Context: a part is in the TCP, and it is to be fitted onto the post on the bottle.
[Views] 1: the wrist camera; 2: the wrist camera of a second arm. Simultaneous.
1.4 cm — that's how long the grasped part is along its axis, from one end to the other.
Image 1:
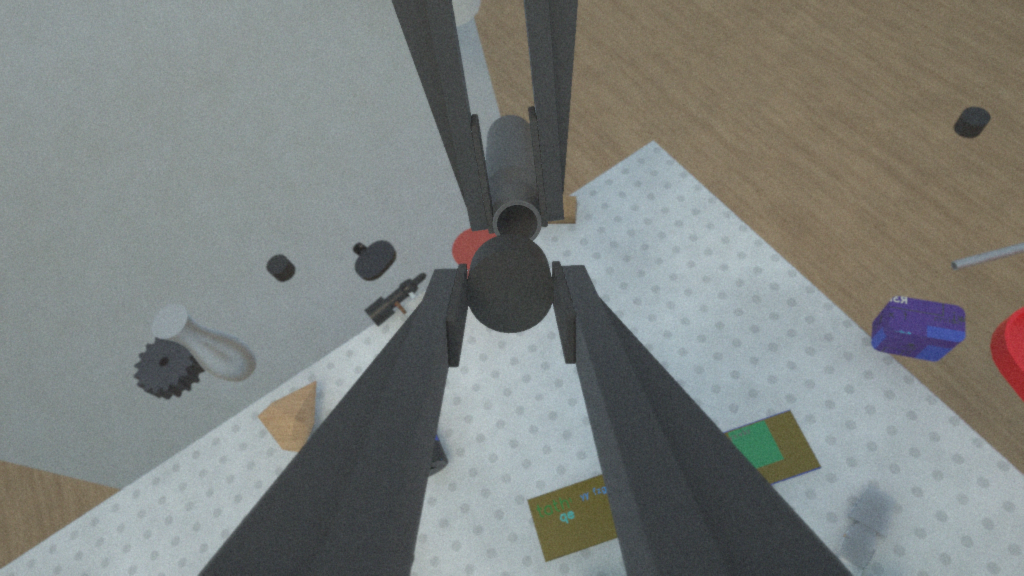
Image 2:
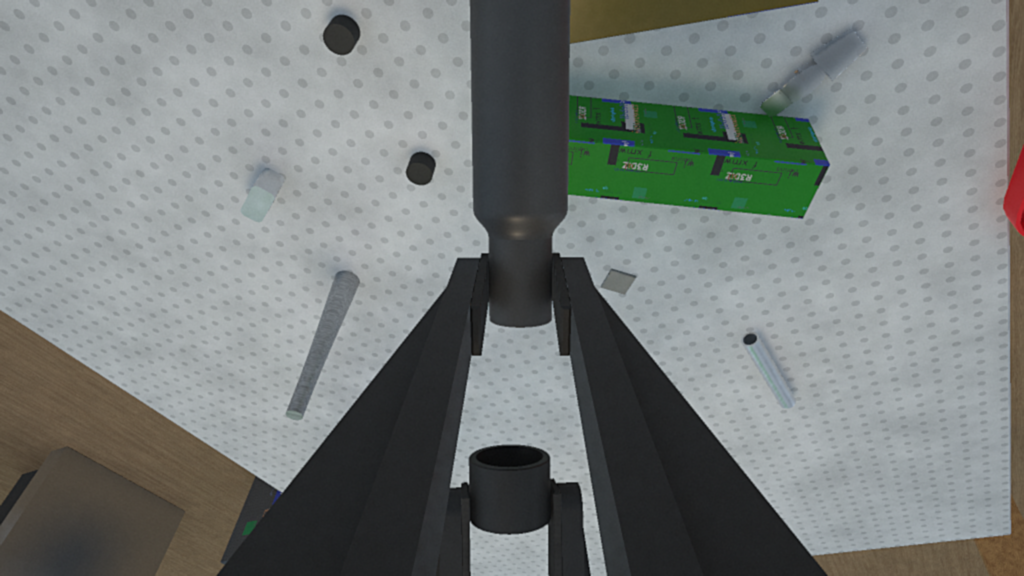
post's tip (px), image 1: (517, 224)
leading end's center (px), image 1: (509, 272)
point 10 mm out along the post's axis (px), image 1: (518, 238)
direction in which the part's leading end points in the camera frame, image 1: [-0.01, -0.32, 0.95]
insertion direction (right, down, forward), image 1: [-0.02, -0.45, 0.89]
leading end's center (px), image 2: (509, 455)
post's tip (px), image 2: (520, 320)
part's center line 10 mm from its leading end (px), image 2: (510, 500)
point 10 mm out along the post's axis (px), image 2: (520, 365)
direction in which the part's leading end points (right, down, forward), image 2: [-0.01, -1.00, -0.04]
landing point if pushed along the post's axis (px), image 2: (508, 320)
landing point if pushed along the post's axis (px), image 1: (507, 224)
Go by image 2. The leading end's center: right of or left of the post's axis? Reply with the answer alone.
left
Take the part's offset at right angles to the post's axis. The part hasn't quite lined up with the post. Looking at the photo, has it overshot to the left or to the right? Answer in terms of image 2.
It has overshot to the left.
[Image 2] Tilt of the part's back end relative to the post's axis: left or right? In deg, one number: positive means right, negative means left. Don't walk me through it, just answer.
0
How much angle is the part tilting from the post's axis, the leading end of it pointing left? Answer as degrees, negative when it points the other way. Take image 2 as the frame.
0
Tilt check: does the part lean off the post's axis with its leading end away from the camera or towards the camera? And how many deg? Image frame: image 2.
away, 8 degrees
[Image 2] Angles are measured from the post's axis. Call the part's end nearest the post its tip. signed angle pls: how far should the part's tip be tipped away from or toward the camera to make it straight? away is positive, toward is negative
-8°
